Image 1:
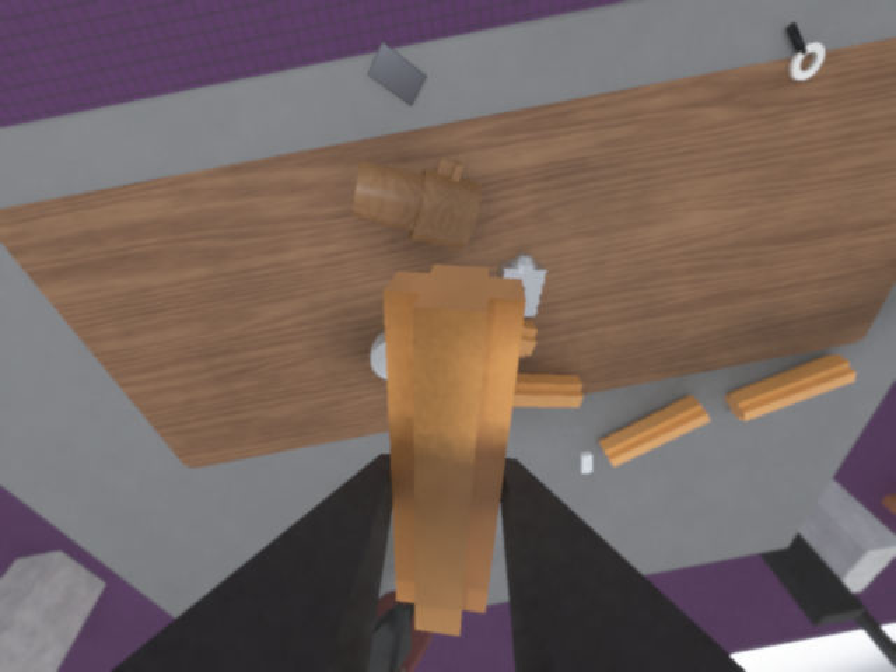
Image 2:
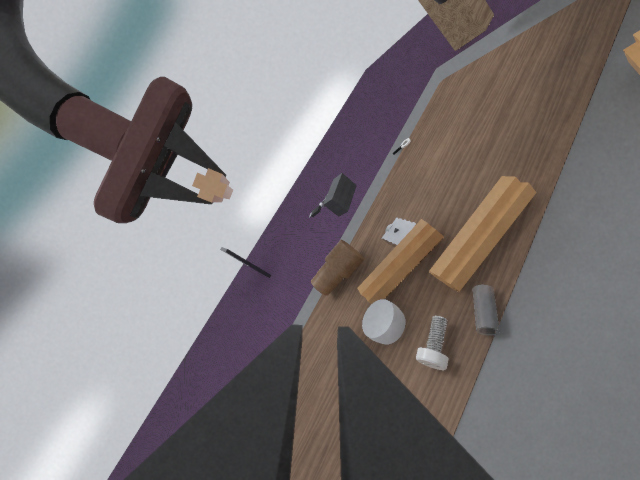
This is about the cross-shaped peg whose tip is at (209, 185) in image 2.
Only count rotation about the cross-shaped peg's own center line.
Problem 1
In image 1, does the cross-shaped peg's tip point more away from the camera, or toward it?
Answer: away

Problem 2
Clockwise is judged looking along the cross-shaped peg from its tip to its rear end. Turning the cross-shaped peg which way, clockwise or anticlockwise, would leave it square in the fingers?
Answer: clockwise

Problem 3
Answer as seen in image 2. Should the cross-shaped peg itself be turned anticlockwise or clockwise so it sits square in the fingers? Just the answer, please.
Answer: clockwise

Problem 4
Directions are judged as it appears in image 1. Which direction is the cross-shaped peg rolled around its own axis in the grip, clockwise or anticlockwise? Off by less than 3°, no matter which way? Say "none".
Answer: clockwise
